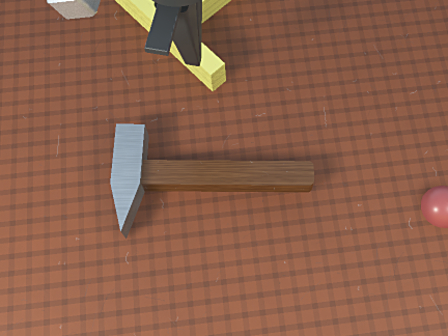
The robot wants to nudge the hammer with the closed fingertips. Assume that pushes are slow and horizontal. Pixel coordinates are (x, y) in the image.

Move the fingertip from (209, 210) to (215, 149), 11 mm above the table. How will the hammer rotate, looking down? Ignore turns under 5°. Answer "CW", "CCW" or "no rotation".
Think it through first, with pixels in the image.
In the image, it goes mostly up.
The center of mass is at (138, 171).
The push's line passes right of the center of mass.
Pushing up, right of the center of mass, turns it counterclockwise.
Answer: CCW
